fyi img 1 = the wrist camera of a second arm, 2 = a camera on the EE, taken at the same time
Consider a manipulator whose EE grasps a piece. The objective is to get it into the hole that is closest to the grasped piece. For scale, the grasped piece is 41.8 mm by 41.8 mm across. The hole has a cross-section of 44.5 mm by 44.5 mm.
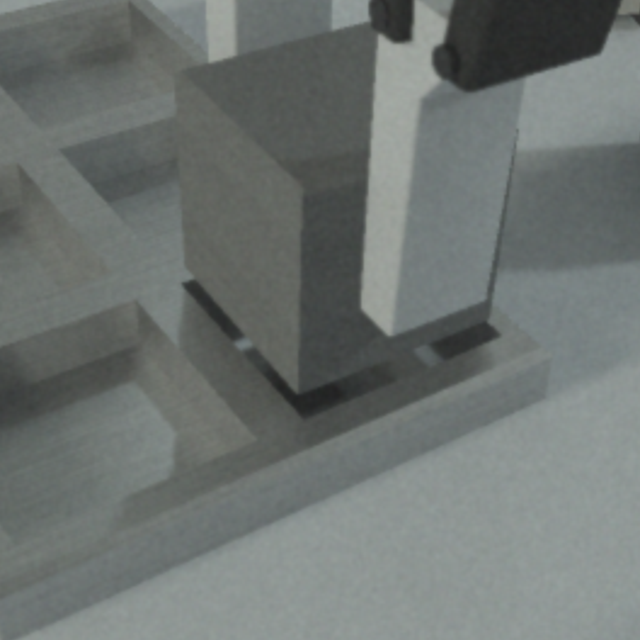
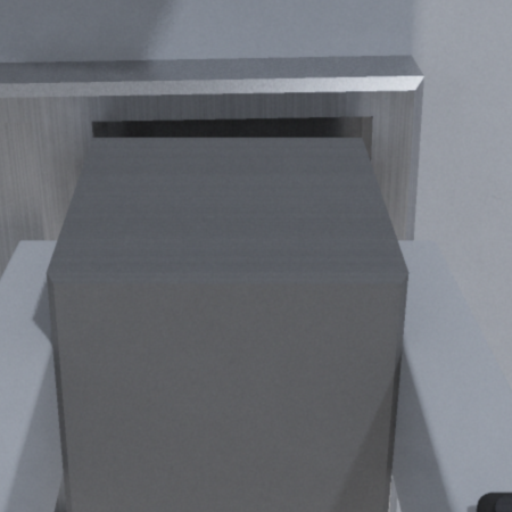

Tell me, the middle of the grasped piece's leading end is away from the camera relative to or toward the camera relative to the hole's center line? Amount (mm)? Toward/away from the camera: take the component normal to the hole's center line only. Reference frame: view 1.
away, 1 mm
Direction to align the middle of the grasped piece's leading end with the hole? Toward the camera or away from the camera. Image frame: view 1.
toward
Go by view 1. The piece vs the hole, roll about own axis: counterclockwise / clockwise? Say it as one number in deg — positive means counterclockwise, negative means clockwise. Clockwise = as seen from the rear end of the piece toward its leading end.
-1
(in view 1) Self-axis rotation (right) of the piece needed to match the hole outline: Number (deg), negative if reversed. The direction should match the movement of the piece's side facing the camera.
1
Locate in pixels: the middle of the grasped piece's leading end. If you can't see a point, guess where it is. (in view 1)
(335, 296)
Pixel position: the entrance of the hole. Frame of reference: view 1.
(339, 309)
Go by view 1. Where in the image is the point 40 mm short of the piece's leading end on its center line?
(343, 106)
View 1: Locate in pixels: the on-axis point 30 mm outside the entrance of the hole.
(346, 173)
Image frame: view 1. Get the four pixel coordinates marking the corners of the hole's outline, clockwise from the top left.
(179, 283), (370, 216), (503, 336), (304, 420)
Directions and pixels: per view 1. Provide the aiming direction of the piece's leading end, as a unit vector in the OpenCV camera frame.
[-0.06, 0.69, 0.72]
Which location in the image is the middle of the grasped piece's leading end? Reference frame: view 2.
(227, 252)
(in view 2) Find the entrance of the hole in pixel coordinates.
(234, 242)
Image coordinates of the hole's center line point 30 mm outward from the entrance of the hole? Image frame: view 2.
(235, 350)
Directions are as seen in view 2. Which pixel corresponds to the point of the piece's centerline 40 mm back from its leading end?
(227, 413)
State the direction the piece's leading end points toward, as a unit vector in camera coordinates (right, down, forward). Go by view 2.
[0.00, -0.38, 0.93]
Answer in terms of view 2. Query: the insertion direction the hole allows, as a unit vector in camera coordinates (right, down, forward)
[0.00, -0.38, 0.93]
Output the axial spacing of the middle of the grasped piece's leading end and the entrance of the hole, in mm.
2 mm
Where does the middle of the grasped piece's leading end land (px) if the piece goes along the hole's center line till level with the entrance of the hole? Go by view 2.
(227, 244)
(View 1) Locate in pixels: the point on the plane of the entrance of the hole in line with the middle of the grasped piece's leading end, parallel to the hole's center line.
(334, 306)
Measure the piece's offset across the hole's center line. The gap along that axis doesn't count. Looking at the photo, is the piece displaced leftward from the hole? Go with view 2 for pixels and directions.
Yes
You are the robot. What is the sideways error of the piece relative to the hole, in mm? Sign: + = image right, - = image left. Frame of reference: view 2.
-1 mm
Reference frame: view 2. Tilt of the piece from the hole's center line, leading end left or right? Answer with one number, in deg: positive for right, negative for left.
0
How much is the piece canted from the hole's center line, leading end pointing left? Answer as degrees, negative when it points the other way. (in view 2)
0
